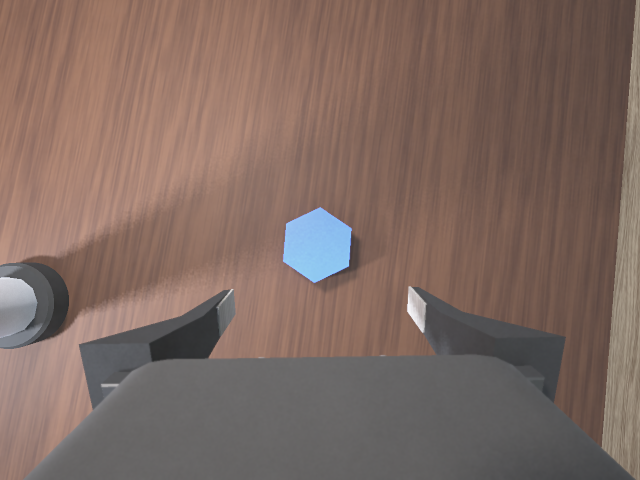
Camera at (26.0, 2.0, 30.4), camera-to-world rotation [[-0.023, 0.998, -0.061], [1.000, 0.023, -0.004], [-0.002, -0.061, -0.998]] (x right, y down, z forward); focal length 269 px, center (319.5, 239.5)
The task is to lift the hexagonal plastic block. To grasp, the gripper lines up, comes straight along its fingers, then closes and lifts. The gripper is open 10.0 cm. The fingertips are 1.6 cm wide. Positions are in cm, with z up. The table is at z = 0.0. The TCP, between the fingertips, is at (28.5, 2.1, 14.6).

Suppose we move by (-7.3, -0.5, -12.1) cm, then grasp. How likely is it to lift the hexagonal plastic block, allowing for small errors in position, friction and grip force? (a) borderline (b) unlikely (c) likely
b
